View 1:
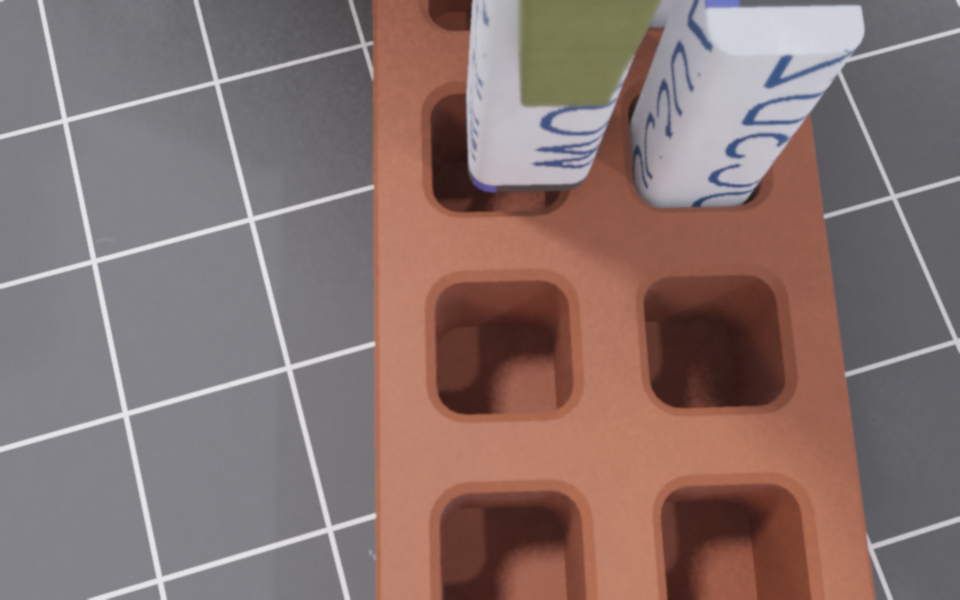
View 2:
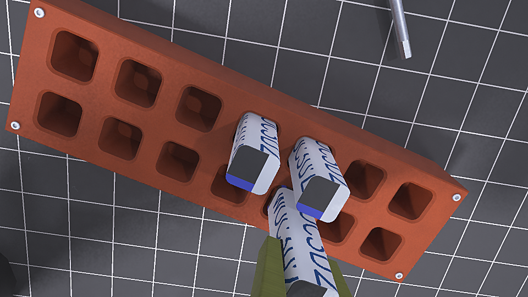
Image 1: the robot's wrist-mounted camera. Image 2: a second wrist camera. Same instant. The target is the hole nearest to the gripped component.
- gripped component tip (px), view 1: [526, 135]
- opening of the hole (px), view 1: [495, 147]
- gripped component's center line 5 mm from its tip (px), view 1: [529, 122]
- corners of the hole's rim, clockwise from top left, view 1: [429, 90], [557, 87], [564, 206], [432, 209]
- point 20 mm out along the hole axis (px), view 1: [501, 85]
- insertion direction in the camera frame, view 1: [-0.02, 0.28, 0.96]
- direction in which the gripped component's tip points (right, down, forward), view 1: [-0.04, 0.25, 0.97]
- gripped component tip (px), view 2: [287, 202]
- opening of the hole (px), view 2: [284, 206]
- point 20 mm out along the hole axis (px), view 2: [286, 227]
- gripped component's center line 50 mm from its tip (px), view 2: [299, 264]
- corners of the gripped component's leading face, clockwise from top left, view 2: [279, 183], [309, 195], [295, 221], [265, 210]
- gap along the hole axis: 3.2 mm
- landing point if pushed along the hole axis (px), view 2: [287, 199]
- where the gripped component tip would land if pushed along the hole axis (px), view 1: [525, 144]
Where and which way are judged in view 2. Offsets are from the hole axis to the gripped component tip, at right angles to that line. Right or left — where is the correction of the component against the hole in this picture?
Left
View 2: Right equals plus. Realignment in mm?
-2.1 mm
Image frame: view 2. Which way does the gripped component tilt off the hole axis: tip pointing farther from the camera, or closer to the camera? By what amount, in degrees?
0.0°
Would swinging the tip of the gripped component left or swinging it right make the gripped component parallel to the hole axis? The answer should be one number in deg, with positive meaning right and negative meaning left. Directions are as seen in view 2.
2.1
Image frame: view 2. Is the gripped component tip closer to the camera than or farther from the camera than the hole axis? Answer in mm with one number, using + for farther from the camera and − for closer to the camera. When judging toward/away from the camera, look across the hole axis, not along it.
-4.1
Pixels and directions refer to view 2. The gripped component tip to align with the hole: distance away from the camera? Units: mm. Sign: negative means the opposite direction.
4.1
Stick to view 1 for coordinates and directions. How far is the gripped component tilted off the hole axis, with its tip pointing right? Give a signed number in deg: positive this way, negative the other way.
-1.3
